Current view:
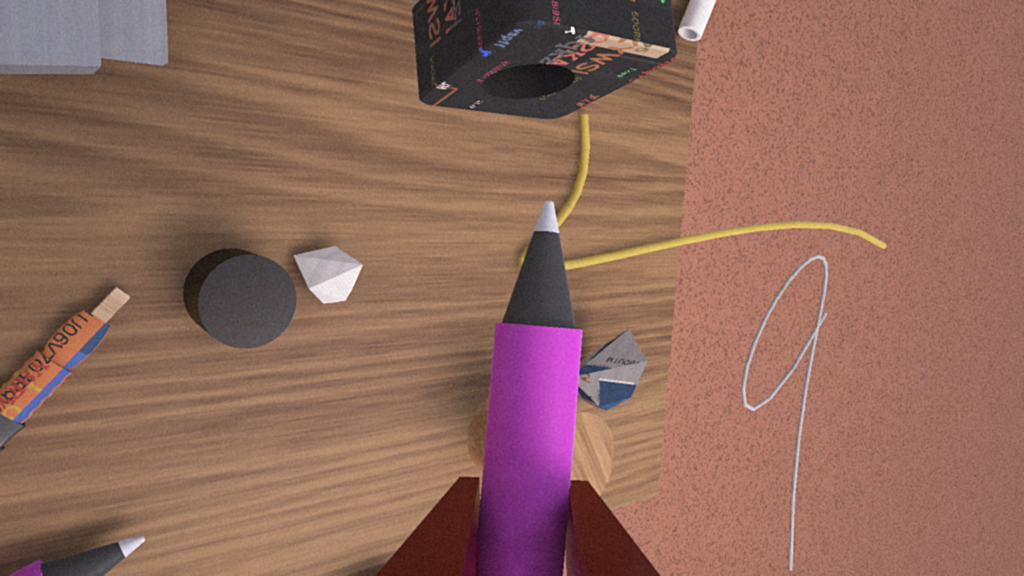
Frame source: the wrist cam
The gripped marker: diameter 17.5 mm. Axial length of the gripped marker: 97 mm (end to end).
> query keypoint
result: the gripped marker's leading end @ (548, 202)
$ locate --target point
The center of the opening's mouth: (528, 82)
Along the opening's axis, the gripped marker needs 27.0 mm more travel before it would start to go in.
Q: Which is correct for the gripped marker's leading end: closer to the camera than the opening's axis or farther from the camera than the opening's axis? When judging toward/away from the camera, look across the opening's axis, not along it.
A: closer

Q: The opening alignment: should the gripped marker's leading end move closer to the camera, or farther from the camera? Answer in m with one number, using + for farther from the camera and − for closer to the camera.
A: 0.005

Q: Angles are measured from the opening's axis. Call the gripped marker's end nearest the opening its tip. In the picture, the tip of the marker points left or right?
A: right

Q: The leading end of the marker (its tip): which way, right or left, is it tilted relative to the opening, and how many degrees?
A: Right, 10°
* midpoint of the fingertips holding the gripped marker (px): (522, 508)
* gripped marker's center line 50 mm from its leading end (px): (528, 450)
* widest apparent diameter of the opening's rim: 94 px
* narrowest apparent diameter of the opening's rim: 34 px
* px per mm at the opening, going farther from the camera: 1.7
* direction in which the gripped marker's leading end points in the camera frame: [0.08, -0.99, 0.06]
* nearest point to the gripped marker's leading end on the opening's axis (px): (539, 207)
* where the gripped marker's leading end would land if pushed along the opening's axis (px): (537, 72)
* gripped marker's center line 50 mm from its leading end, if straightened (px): (571, 450)
